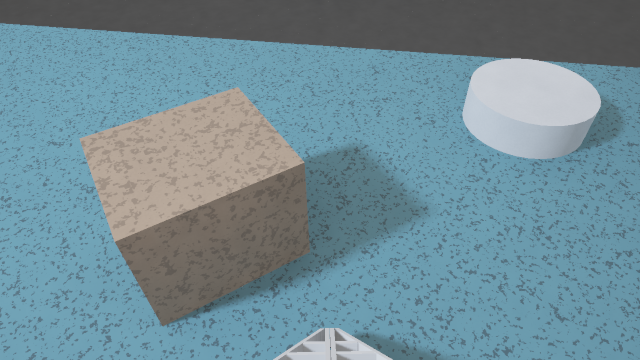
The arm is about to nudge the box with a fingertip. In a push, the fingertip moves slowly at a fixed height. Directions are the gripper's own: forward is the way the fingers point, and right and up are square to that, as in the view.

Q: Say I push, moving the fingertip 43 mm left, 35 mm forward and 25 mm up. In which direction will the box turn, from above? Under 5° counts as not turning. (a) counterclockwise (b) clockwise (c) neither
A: c
